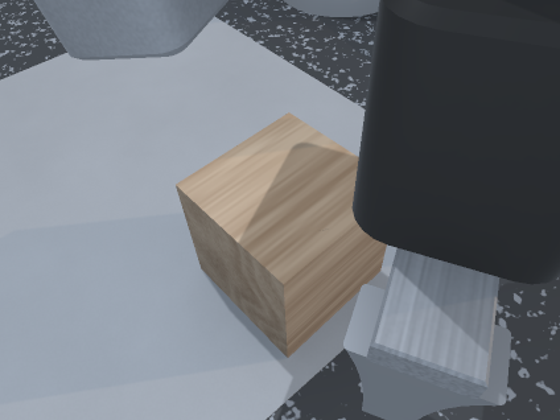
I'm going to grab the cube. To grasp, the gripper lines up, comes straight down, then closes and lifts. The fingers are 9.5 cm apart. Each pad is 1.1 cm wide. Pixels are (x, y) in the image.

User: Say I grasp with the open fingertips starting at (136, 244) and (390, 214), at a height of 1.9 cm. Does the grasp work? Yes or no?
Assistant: Yes
